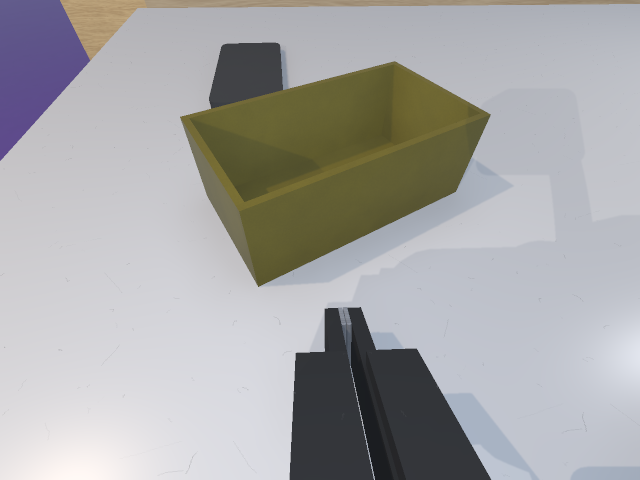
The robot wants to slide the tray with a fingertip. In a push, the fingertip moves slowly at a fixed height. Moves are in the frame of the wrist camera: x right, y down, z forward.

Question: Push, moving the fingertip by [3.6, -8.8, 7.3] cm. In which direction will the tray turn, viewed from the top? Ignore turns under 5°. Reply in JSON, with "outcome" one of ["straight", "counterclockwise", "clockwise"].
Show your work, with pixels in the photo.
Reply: The push goes from [342, 327] to [388, 166].
In the photo, it goes mostly up.
The center of mass is at [335, 167]. Projected to the push's height, it's at [334, 171].
The push's line passes right of the center of mass.
Pushing up, right of the center of mass, turns it counterclockwise.
Answer: {"outcome": "counterclockwise"}

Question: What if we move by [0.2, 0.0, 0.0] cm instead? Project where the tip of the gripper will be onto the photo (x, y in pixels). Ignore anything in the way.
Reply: [346, 327]

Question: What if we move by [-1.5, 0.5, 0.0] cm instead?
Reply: [307, 337]
